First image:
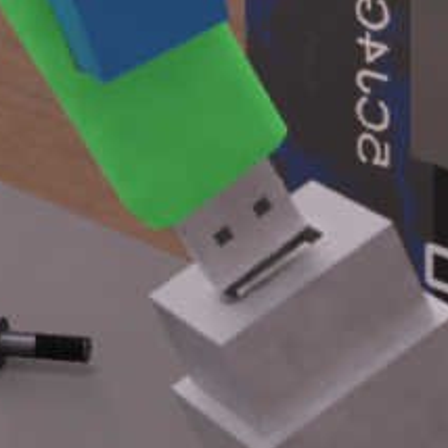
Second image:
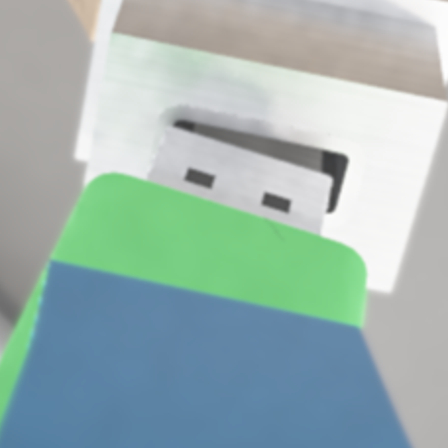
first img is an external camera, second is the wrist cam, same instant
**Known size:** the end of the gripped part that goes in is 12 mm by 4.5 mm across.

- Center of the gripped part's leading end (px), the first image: (256, 252)
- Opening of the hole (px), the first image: (268, 259)
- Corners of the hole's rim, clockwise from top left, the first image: (210, 284), (300, 220), (325, 234), (234, 299)
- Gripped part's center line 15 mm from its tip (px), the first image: (194, 150)
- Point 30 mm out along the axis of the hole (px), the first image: (160, 36)
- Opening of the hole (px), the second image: (255, 167)
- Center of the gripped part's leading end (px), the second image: (241, 176)
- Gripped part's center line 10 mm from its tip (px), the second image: (218, 252)
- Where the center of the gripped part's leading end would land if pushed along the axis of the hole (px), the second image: (243, 165)
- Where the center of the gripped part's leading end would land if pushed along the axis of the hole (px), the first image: (261, 264)
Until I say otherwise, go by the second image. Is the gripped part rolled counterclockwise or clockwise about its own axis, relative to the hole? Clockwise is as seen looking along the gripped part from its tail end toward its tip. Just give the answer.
Clockwise
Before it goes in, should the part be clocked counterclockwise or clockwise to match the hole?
counterclockwise
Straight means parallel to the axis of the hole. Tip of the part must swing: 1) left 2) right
1
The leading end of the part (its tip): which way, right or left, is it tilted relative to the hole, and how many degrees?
Right, 5°
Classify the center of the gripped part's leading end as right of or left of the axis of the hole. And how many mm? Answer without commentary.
1 mm left
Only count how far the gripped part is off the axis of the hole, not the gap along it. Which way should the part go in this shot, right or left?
It should go right.
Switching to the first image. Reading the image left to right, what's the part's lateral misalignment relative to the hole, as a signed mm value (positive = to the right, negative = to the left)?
-1 mm
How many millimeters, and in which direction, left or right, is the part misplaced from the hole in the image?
1 mm, left
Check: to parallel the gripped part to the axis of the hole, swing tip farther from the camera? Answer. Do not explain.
No
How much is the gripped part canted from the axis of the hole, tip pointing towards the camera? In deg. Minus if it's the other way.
-2
